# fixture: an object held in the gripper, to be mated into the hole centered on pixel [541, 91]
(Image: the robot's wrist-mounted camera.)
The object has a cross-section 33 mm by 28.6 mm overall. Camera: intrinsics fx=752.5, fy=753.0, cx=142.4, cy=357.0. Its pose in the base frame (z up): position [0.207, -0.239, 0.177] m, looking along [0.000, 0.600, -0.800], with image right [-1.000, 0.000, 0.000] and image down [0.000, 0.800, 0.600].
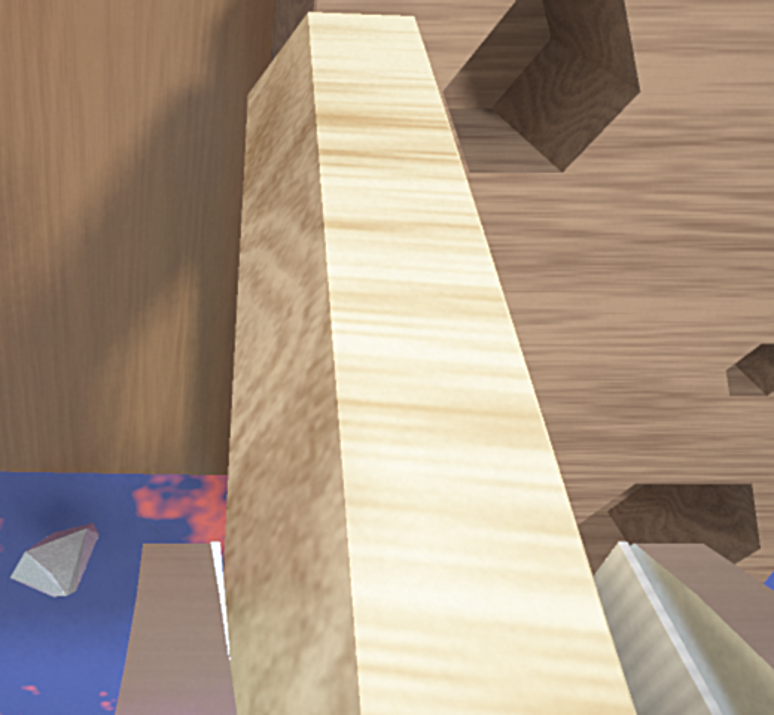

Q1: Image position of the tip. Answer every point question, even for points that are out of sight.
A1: (343, 95)
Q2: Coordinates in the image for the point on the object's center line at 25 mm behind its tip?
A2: (354, 174)
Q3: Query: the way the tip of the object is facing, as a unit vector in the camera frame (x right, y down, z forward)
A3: [0.12, -0.71, 0.69]
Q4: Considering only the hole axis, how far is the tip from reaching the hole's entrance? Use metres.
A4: 0.0050 m
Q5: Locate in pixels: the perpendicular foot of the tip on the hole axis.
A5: (553, 100)
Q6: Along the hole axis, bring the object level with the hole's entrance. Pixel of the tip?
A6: (337, 86)
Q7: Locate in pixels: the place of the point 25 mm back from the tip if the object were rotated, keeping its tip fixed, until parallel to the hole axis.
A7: (380, 150)
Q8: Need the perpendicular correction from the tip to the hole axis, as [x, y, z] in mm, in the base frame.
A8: [-36.7, 0.8, 0.0]
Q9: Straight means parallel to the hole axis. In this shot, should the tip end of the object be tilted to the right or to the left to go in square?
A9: It should be tilted to the left.
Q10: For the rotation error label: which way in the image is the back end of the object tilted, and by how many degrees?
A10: Left, 7°
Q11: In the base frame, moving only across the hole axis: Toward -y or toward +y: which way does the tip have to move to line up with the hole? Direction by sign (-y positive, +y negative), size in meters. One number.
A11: -0.0008
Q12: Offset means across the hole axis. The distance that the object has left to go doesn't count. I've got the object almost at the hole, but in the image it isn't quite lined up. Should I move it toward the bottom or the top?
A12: bottom
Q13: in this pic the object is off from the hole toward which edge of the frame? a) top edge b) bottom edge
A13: a
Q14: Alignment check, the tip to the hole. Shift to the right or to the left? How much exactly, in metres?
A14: 0.0367 m right
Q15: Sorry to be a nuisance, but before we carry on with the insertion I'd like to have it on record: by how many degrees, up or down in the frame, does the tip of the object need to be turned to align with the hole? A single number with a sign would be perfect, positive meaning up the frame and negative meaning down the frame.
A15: -9°
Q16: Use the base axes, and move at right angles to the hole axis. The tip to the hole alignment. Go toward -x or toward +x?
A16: -x
